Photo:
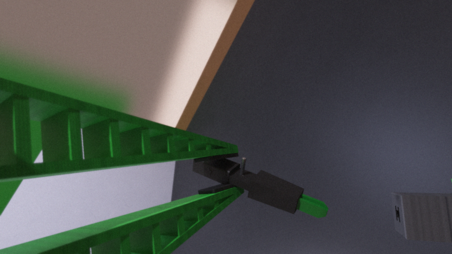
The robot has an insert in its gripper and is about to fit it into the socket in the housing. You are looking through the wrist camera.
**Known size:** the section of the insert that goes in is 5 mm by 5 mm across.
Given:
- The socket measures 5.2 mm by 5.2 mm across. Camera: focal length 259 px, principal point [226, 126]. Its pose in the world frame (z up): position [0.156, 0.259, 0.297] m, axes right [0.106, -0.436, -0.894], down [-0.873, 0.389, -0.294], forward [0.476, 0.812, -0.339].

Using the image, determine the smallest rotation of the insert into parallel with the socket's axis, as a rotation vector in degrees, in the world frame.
[-2, -14, 15]
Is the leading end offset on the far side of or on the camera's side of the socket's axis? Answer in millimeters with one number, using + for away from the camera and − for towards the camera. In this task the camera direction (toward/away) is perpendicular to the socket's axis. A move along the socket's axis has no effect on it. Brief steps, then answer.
Leading end at [327, 212], socket at [397, 213]
Gap along the axis ≈ 24.1 mm
Pushed straight in, it lands at [397, 215]
Its miss has a component of 0.8 px away from the camera
Scale that way ≈ 0.65 px/mm
Offset = 0.8 / 0.65 = 1.2 mm
Final answer: 1.2
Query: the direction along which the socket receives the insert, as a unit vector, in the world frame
[-0.01, -0.71, -0.70]
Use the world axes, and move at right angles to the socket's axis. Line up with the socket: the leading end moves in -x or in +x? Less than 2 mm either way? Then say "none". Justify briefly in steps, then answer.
Move down in the image ≈ -0.7 mm, along [-0.98, 0.15, -0.14]
Move away from the camera ≈ -1.1 mm, along [0.21, 0.68, -0.70]
x: -0.7 × -0.98 + -1.1 × 0.21 = 0.5 mm
Final answer: none
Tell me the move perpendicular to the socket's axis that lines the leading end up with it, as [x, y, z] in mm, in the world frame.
[0.4, -0.9, 0.9]
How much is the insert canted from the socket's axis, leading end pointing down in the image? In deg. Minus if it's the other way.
20
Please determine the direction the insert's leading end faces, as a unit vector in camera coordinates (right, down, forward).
[0.85, 0.27, -0.45]
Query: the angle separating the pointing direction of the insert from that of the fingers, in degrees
83°
